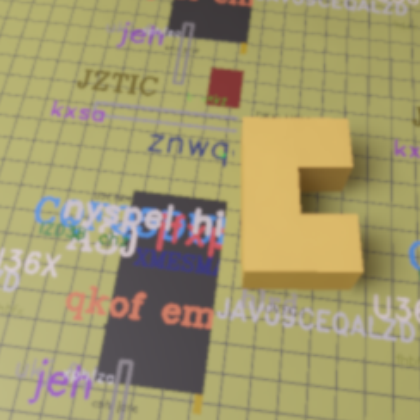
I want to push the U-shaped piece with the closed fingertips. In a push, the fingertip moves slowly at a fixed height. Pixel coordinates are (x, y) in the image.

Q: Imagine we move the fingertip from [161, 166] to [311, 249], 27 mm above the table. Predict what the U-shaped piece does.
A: It slides, and turns counterclockwise by about 40° (seen from above).
